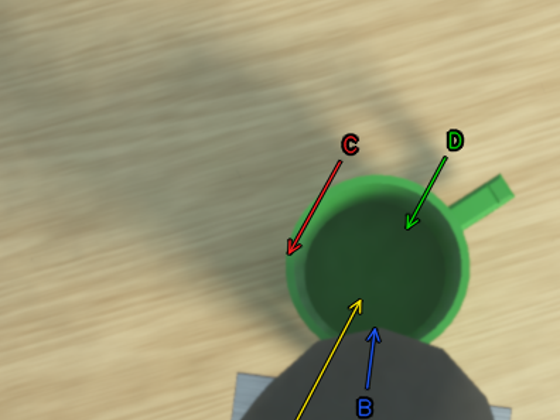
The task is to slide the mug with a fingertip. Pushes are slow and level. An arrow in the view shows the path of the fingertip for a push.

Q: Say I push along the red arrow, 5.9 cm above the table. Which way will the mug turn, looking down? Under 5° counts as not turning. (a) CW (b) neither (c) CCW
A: c
